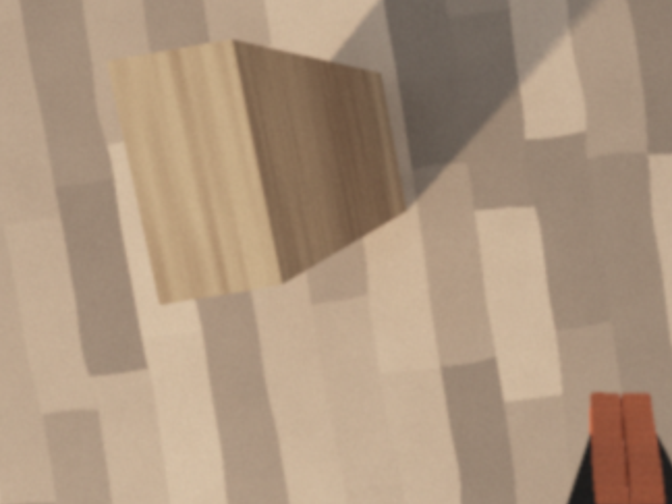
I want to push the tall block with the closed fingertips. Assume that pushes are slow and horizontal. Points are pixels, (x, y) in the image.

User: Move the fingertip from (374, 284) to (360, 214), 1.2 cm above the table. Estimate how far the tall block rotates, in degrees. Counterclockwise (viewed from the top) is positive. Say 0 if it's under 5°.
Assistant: 0
